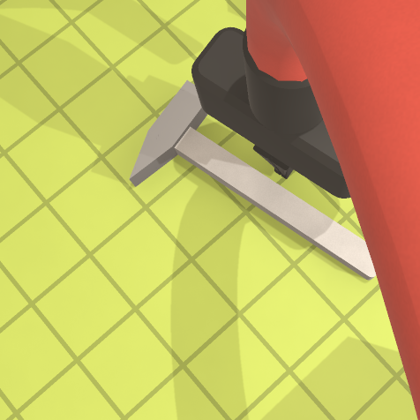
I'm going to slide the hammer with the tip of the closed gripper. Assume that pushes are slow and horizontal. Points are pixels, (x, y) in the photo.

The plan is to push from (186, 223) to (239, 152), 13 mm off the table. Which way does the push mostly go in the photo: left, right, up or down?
up

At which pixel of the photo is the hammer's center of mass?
(186, 137)

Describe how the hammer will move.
It slides, and turns counterclockwise by about 35° (seen from above).
